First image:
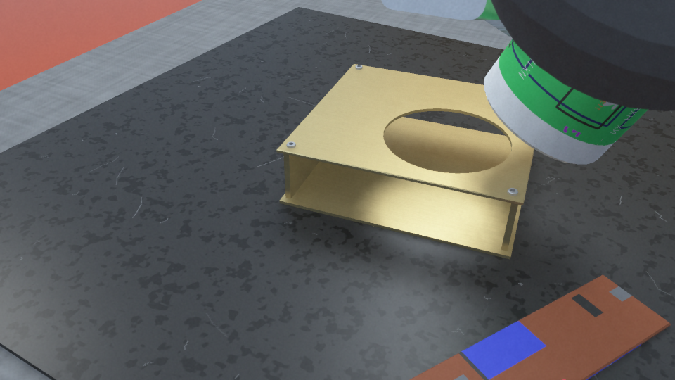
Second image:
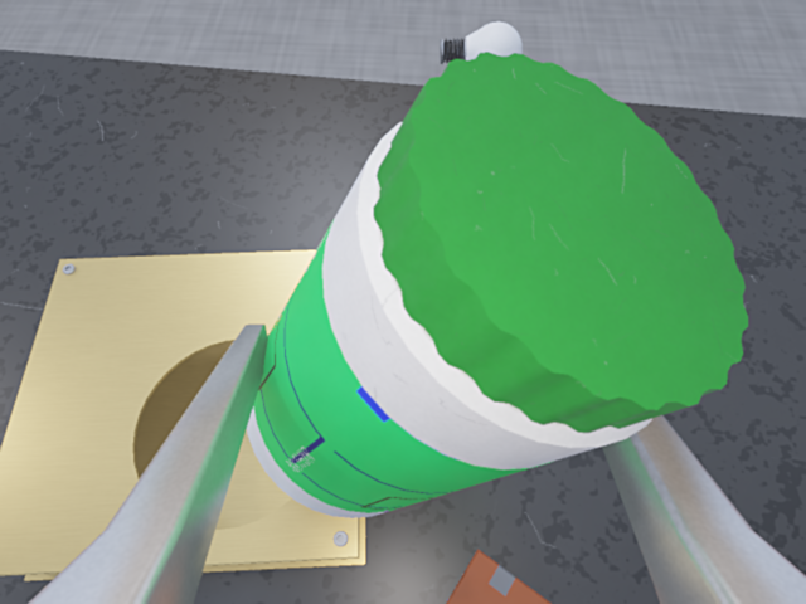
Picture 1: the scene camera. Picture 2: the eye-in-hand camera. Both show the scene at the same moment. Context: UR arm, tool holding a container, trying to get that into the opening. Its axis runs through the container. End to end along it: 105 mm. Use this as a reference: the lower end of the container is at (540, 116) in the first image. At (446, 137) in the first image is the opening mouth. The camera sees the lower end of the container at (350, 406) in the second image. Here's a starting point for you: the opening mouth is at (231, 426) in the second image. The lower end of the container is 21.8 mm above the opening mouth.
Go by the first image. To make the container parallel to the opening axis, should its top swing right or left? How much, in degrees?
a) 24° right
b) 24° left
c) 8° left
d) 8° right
b
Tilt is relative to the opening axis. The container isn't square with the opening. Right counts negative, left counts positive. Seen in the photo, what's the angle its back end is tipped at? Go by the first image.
-24°
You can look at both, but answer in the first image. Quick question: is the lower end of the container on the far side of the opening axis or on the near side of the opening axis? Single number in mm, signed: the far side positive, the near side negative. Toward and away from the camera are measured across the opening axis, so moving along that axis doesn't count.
-4.9
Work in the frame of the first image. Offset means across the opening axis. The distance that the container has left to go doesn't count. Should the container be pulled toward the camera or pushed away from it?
pushed
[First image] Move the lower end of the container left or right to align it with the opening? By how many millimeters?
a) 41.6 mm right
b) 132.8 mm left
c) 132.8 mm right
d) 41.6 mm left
d
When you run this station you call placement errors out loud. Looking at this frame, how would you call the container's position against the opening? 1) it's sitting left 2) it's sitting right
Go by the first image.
2
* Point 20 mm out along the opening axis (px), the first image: (451, 102)
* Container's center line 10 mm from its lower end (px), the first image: (554, 100)
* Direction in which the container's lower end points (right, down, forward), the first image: [-0.39, 0.64, 0.66]
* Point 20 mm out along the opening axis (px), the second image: (213, 407)
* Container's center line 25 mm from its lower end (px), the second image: (382, 380)
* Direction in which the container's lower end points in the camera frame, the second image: [-0.42, 0.43, 0.80]
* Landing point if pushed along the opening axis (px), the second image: (355, 426)
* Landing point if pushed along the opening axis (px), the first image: (531, 156)
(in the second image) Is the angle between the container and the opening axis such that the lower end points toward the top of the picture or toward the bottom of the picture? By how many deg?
0°
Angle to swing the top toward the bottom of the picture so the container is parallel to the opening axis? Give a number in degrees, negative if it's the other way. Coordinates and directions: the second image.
0
